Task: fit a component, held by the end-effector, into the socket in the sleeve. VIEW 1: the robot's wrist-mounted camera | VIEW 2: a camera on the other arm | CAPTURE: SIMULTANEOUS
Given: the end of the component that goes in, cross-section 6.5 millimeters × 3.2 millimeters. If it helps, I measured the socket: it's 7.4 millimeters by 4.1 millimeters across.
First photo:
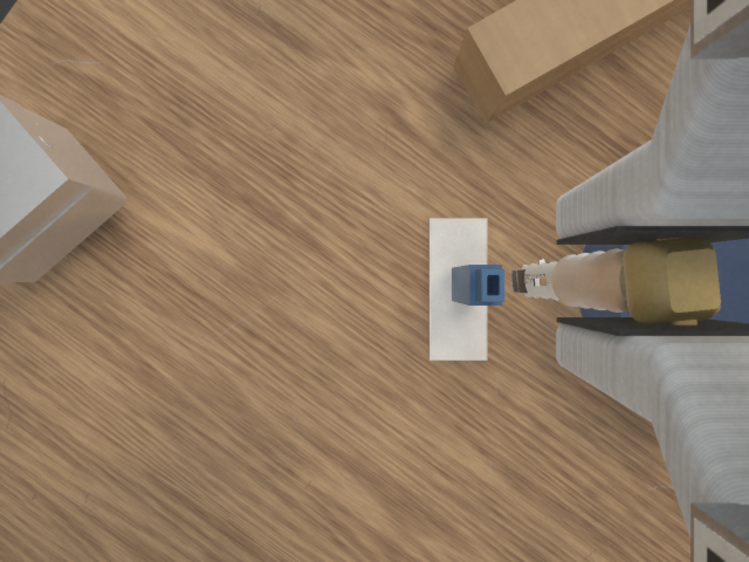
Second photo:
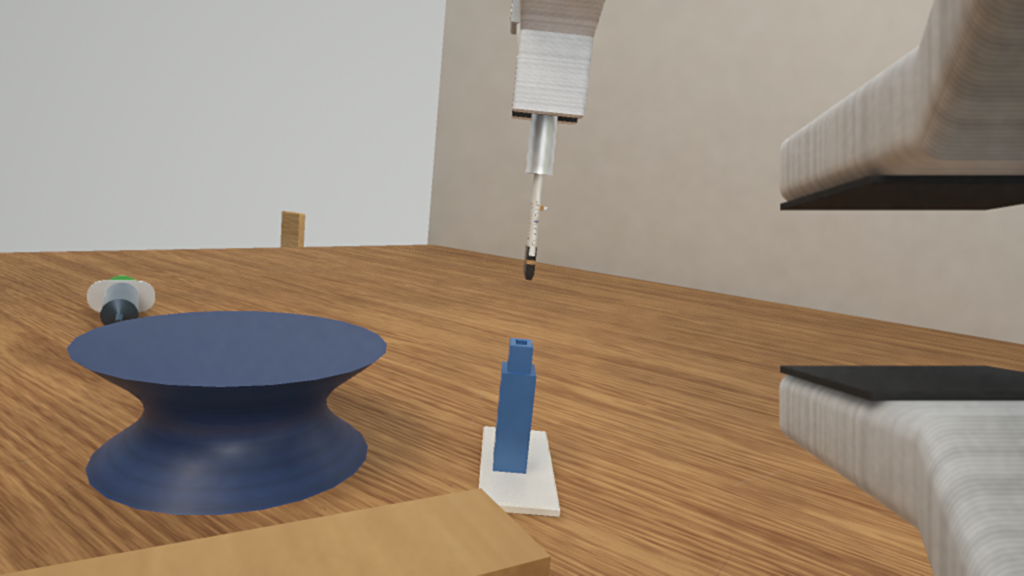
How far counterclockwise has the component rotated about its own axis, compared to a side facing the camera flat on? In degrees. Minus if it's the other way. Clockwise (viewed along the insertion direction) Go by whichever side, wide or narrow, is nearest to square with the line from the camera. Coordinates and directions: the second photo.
9.0
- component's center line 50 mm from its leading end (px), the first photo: (606, 280)
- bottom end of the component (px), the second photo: (528, 279)
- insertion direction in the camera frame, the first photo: [0.00, 0.00, 1.00]
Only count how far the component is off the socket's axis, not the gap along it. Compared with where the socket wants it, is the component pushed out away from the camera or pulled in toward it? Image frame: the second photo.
Pulled in
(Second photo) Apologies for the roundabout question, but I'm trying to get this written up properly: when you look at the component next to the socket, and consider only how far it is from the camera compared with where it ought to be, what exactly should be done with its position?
Move it farther from the camera
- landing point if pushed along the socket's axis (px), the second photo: (521, 343)
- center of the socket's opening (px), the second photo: (521, 342)
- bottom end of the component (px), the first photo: (515, 280)
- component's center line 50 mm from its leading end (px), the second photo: (542, 137)
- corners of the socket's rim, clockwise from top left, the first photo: (487, 275), (499, 275), (499, 295), (487, 295)
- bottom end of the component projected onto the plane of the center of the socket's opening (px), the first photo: (493, 280)
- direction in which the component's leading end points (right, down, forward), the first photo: [0.00, 0.00, 1.00]
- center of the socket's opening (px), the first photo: (493, 285)
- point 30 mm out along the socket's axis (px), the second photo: (529, 261)
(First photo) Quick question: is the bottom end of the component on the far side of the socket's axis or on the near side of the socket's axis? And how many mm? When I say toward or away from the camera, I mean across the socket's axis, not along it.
0.0 mm
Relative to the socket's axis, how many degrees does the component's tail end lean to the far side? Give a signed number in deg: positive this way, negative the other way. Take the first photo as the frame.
0.0
